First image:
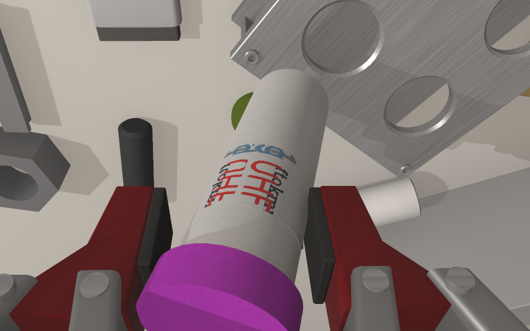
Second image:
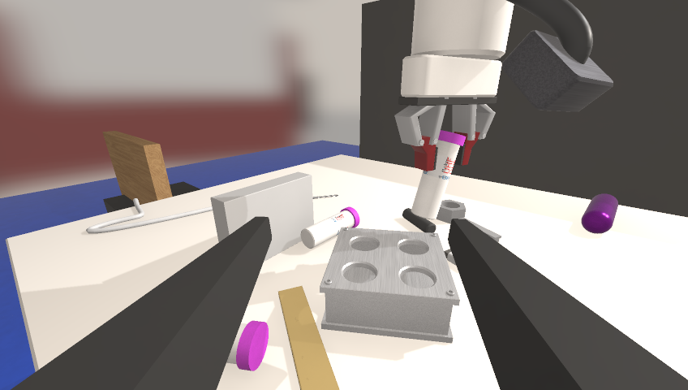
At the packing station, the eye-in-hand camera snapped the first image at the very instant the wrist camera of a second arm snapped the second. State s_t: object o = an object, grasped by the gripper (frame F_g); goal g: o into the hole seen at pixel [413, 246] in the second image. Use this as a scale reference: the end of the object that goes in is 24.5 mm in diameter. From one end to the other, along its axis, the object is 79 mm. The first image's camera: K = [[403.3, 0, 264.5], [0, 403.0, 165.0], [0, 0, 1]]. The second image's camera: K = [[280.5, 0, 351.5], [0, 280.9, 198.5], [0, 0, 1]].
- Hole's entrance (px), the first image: [342, 41]
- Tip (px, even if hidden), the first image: [291, 102]
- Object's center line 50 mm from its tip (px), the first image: [253, 214]
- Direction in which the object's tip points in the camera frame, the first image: [0.22, -0.64, 0.74]
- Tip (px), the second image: [423, 215]
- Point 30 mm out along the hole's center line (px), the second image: [415, 216]
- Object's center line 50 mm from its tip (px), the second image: [439, 164]
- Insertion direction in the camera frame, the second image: [-0.01, 0.93, 0.36]
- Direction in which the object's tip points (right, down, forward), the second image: [-0.24, 0.95, 0.22]
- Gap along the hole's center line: 23.0 mm
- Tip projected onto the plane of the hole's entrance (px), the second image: [420, 236]
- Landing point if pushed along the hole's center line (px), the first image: [285, 68]
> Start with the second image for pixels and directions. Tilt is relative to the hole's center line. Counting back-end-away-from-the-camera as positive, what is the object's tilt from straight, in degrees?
11 degrees
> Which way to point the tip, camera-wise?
Away from the camera.
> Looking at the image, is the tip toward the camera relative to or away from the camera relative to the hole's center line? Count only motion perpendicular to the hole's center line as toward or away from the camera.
Away
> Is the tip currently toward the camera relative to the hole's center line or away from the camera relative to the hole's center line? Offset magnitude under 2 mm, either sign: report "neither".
Away
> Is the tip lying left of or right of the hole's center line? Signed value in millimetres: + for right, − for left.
6.3
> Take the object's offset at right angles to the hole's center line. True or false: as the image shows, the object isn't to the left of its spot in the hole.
True
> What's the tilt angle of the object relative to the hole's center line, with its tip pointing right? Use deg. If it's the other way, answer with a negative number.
-11
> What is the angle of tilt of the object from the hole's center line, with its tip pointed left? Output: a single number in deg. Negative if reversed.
11
